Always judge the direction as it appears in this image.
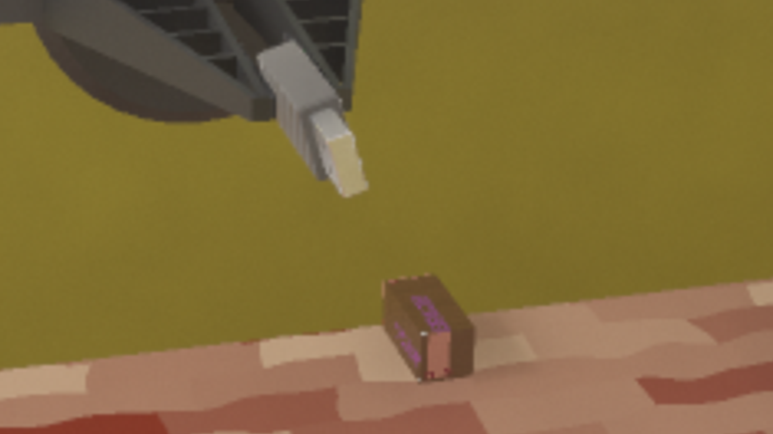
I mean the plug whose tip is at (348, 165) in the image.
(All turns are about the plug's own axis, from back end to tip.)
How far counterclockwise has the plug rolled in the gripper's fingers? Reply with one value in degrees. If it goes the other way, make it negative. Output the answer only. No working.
+16

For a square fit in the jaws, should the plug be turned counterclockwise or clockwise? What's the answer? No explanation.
Clockwise
